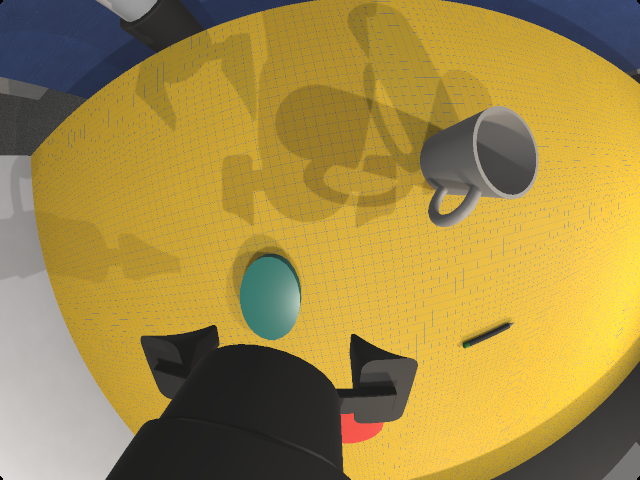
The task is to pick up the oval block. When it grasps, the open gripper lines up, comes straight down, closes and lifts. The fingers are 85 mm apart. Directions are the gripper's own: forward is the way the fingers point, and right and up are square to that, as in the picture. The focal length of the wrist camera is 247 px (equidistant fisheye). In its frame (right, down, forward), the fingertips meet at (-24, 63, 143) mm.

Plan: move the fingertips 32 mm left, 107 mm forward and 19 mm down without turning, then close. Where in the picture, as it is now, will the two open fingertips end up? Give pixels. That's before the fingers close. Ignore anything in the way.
(232, 294) and (309, 298)

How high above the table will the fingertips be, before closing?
4 mm

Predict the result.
It's held firmly, and lifts cleanly.
